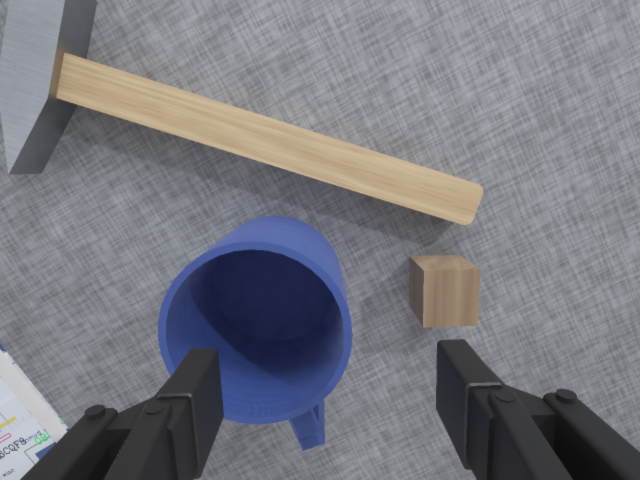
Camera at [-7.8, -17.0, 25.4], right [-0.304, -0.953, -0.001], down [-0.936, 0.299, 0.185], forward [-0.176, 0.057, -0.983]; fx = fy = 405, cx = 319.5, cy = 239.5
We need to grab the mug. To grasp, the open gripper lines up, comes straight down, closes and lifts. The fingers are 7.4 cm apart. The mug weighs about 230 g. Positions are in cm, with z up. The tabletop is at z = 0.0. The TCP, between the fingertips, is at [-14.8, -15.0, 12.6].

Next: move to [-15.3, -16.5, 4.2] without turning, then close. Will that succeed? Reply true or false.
true

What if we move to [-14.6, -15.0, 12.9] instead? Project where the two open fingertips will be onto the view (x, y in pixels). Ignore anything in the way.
[216, 383] and [437, 375]

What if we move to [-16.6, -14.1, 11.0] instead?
[225, 408] and [413, 401]

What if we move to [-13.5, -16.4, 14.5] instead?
[236, 365] and [490, 356]

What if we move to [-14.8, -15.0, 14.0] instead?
[210, 408] and [449, 399]
